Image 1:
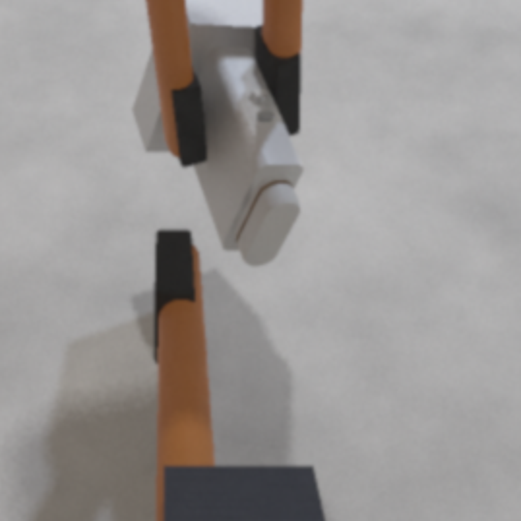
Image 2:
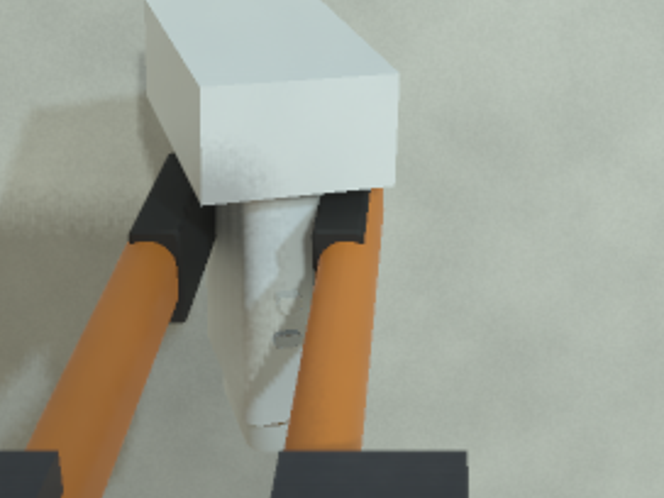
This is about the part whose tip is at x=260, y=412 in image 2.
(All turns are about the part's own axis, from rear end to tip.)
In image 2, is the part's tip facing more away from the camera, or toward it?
away

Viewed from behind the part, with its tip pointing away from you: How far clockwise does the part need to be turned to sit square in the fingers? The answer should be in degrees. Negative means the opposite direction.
21.1

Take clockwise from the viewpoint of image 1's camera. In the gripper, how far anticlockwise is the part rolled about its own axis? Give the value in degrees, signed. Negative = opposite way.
-21.1
